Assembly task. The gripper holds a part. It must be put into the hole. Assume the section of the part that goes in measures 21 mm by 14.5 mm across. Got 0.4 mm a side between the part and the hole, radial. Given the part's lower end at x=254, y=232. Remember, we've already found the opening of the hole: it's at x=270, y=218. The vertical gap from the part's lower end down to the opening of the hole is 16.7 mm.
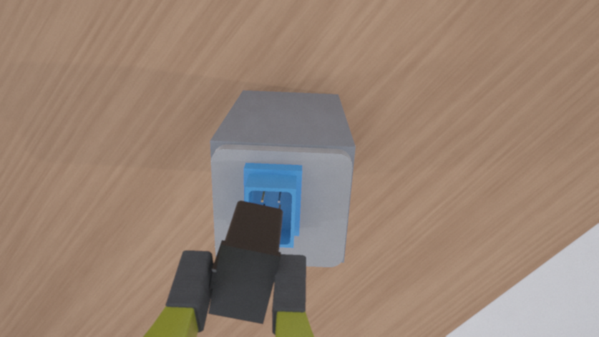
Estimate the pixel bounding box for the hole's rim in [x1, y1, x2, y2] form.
[248, 190, 292, 244]
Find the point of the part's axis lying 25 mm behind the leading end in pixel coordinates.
x=243, y=284
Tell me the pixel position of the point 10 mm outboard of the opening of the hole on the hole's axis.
x=267, y=233
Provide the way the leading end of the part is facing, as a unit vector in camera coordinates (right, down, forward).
[0.01, -0.39, 0.92]
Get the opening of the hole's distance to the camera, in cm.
14.7 cm
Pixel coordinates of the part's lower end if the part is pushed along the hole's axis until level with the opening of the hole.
x=260, y=207
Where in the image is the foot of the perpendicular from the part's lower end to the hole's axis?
x=265, y=244
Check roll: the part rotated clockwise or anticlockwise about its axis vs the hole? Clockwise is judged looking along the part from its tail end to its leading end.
Clockwise
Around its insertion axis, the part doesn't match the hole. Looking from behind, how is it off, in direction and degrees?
Clockwise by 11°
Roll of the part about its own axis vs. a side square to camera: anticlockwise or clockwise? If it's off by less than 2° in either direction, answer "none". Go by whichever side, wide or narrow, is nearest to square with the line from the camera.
none
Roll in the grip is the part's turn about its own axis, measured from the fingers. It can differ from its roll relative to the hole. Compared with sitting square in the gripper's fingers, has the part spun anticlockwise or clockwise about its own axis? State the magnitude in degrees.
Clockwise, 11°
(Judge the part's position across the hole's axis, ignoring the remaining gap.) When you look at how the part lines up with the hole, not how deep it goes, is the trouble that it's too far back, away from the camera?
No
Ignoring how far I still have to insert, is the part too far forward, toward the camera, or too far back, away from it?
It's too far forward.
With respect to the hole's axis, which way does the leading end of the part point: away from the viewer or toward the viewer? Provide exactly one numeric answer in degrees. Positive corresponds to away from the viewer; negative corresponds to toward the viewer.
0
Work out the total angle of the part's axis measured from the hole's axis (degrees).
0°
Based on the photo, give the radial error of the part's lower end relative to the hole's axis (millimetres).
5.6 mm
